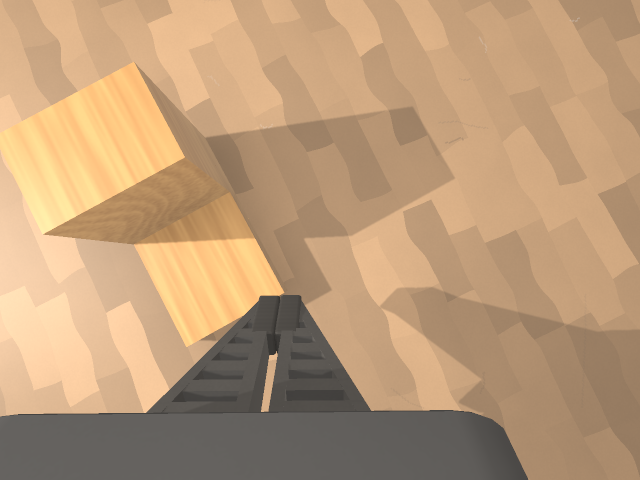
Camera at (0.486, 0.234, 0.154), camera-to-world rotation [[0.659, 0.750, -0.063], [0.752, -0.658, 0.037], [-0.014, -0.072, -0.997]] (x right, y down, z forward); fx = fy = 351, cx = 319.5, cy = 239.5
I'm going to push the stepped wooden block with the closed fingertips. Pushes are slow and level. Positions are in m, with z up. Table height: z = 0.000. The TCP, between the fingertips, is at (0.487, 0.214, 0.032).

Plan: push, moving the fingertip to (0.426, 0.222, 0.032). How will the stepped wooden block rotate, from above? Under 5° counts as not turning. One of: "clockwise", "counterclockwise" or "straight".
counterclockwise

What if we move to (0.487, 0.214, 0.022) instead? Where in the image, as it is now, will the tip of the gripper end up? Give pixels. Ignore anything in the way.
(284, 302)

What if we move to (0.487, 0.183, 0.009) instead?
(230, 349)

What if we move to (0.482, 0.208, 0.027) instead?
(262, 304)

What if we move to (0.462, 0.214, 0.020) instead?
(243, 253)
